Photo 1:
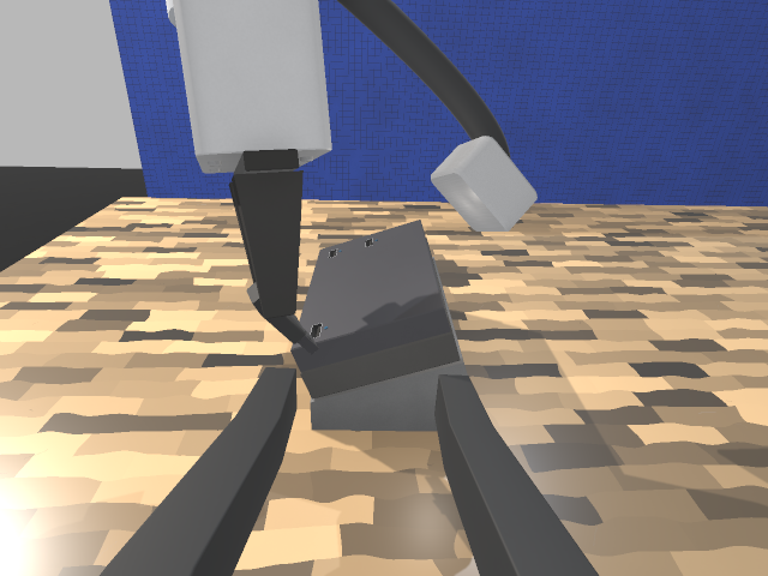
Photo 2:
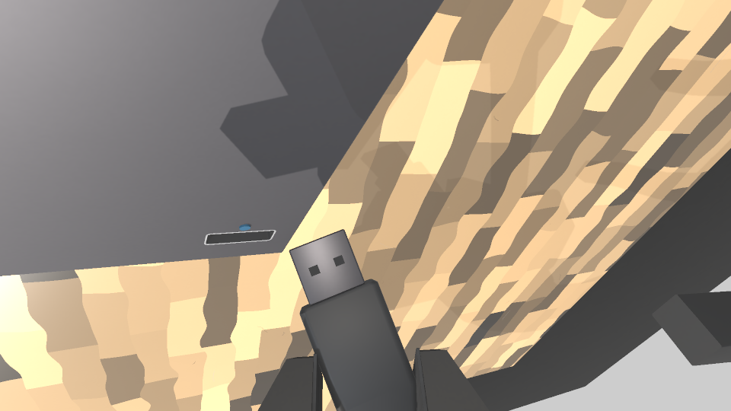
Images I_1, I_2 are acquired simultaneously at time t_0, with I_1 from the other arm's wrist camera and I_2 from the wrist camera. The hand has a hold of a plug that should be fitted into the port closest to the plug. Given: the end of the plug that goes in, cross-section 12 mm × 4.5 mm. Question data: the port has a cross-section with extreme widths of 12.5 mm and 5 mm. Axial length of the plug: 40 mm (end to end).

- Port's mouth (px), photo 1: (315, 330)
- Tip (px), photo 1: (311, 345)
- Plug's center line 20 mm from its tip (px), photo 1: (284, 320)
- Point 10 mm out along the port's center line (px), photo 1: (308, 314)
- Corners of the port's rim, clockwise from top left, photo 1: (312, 325), (322, 323), (319, 336), (309, 339)
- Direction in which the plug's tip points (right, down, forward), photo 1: [0.49, 0.61, 0.62]
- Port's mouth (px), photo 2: (240, 237)
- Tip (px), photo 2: (316, 239)
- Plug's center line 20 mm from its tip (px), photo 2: (351, 330)
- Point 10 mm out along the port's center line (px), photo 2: (246, 286)
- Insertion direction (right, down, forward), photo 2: [-0.22, -0.90, 0.37]
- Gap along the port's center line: 1.7 mm
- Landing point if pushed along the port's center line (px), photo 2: (315, 231)
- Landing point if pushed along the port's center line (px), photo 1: (312, 348)

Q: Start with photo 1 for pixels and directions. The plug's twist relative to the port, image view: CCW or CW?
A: CCW

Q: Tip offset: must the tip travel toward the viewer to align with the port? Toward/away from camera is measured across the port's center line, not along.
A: No

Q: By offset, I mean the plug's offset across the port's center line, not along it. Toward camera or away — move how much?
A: 14.4 mm away from the camera.

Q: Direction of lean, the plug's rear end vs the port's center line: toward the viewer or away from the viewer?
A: Toward

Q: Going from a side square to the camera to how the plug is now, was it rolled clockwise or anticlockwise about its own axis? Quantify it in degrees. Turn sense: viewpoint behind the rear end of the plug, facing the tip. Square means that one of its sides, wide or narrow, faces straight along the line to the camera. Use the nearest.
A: Clockwise, 11 deg

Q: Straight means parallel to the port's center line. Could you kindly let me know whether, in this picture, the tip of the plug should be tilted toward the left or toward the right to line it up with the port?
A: The tip should be tilted toward the left.

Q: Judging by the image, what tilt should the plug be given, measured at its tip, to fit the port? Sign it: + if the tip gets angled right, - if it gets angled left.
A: -18°

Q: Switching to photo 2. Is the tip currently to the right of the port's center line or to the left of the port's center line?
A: Right

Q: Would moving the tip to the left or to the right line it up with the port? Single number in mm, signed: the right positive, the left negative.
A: -14.7

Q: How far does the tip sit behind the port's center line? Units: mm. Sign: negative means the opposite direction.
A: 3.8

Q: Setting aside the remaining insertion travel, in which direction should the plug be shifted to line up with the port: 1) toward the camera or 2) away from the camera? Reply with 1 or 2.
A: 1
